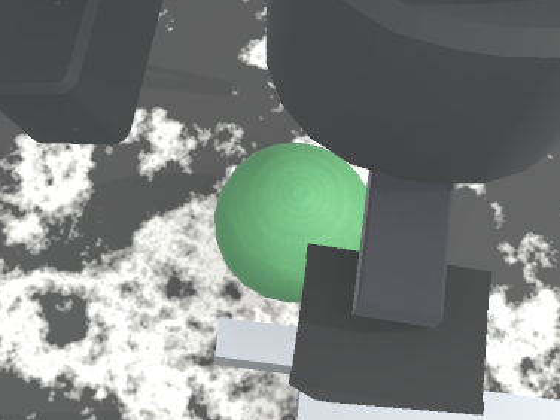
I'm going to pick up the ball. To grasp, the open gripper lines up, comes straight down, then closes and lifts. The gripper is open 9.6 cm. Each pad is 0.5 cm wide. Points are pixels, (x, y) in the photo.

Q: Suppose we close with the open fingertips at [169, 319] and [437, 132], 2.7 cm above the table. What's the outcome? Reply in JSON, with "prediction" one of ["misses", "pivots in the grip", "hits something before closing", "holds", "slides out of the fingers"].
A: {"prediction": "holds"}
